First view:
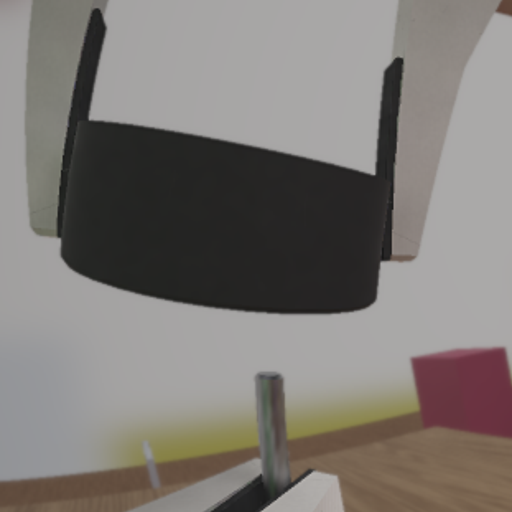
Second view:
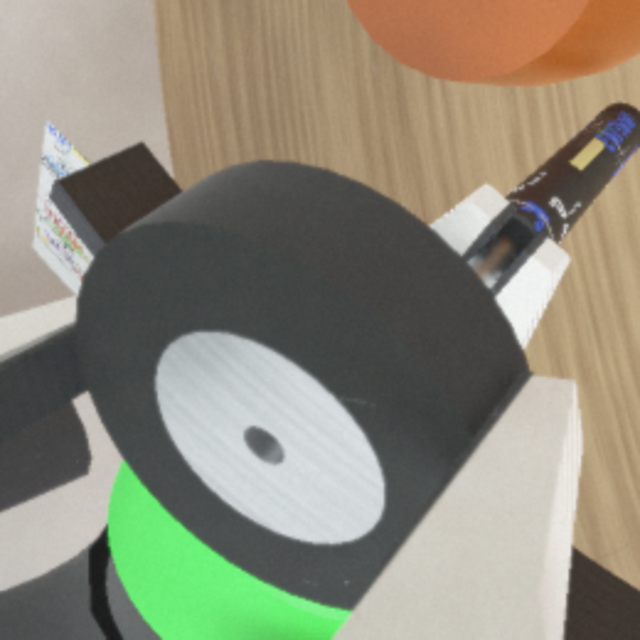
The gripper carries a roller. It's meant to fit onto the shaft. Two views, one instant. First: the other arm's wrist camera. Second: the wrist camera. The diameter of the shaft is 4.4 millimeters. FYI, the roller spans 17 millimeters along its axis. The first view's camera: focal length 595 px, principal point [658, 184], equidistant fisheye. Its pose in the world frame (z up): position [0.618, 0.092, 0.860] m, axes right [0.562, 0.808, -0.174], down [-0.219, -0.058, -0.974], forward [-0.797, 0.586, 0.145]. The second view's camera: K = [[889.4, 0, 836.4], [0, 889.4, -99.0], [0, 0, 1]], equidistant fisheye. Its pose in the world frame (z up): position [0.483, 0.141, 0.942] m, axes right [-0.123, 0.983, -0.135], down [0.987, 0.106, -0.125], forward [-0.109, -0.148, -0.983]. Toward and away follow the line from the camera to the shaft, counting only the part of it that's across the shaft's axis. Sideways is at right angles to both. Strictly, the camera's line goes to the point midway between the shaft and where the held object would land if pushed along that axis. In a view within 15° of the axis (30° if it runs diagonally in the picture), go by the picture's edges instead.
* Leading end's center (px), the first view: [218, 280]
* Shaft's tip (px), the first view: [269, 373]
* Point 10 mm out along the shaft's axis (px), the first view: [268, 303]
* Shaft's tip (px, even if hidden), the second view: [438, 316]
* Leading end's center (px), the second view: [334, 357]
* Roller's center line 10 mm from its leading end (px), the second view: [294, 406]
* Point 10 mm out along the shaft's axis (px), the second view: [403, 353]
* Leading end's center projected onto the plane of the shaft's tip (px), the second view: [384, 311]
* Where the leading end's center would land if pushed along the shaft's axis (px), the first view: [219, 372]
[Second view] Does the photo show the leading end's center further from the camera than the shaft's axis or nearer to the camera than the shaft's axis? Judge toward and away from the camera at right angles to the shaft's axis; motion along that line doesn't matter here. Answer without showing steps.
Further
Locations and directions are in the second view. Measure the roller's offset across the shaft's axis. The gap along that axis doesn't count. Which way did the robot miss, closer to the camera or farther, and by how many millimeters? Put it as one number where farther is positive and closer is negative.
+6 mm
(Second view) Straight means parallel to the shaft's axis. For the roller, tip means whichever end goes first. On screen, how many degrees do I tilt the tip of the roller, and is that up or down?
6°, down
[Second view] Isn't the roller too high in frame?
Yes
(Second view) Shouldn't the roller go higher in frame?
No
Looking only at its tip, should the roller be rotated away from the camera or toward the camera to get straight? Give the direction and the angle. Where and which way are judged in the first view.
Toward the camera, 5°
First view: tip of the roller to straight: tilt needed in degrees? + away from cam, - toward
-5°
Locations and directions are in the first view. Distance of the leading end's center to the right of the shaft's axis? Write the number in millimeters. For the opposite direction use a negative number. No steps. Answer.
-8
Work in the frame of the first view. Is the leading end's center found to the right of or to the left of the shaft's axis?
Left
